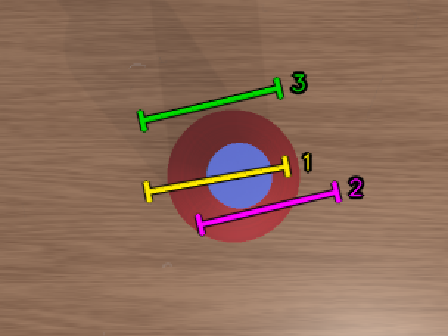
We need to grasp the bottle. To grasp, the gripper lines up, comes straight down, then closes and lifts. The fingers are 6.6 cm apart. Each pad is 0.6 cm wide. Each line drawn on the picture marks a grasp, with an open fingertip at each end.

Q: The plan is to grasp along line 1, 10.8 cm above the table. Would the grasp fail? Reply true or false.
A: false
